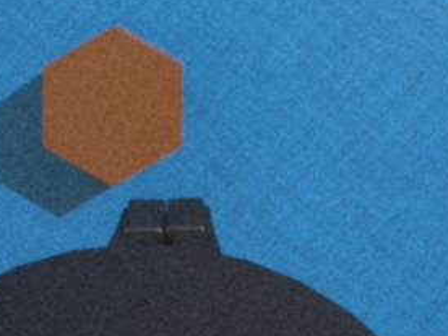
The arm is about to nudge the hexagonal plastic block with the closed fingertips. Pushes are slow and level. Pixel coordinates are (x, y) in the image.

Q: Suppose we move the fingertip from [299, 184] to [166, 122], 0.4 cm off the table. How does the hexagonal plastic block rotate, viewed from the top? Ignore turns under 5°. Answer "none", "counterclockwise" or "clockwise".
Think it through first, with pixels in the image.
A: In the image, it goes mostly left.
The center of mass is at [116, 101].
The push's line passes through the center of mass.
Pushing left, through the center of mass, slides it with almost no turn.
Answer: none
